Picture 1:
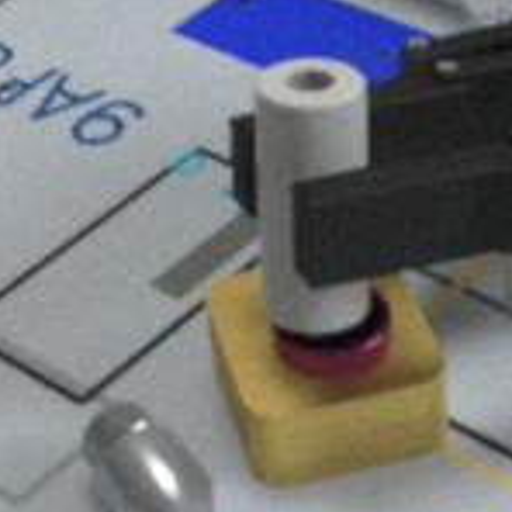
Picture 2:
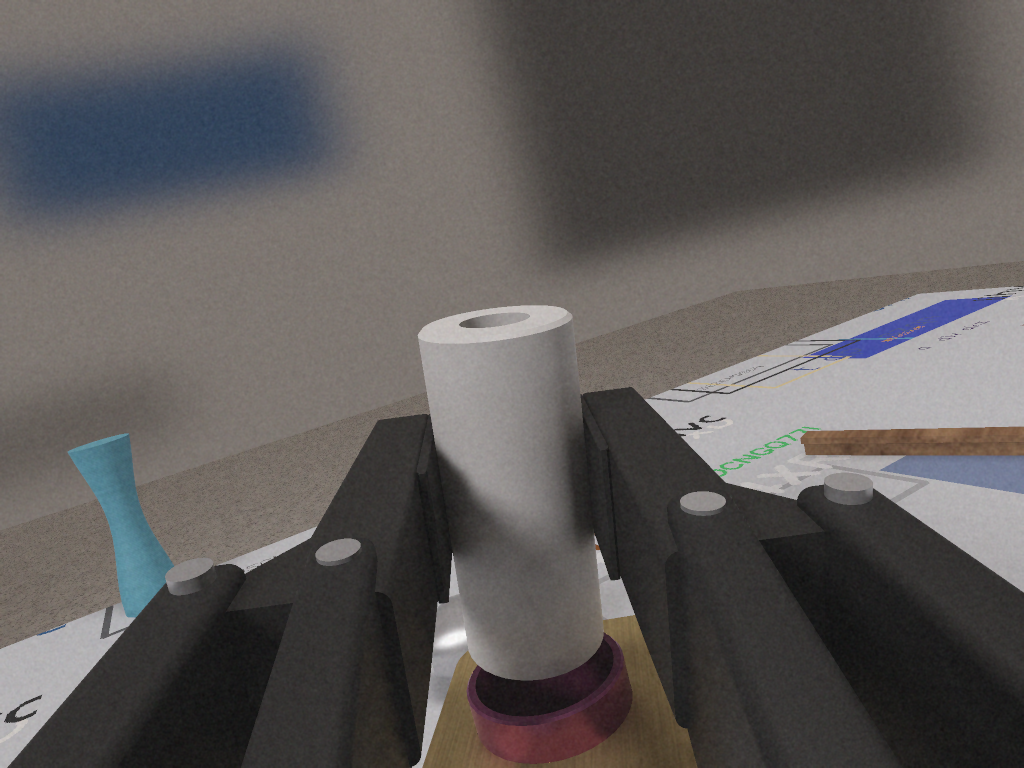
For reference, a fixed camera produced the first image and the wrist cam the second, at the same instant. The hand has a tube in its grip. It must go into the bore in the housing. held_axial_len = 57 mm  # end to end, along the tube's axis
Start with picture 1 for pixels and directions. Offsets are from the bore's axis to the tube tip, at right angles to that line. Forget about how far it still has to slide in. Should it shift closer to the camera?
No

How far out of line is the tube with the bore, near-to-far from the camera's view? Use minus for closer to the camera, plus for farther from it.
-1.6 mm

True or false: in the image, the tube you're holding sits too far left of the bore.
True

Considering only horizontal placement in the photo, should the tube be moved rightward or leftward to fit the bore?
It should be moved rightward.

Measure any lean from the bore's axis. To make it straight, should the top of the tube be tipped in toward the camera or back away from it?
It should be tipped 9 degrees in toward the camera.

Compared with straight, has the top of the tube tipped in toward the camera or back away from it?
It has tipped 9 degrees back away from the camera.

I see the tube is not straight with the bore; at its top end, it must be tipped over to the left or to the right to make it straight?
It must be tipped to the left.
